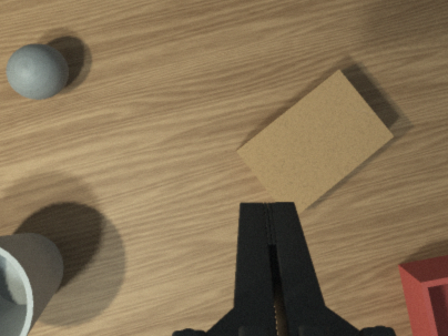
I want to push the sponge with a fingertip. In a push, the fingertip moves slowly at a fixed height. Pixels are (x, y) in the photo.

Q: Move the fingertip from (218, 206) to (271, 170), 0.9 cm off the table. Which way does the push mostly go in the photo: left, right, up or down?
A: right

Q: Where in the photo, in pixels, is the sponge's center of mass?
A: (311, 143)

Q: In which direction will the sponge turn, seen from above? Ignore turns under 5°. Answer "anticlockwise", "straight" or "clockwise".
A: straight
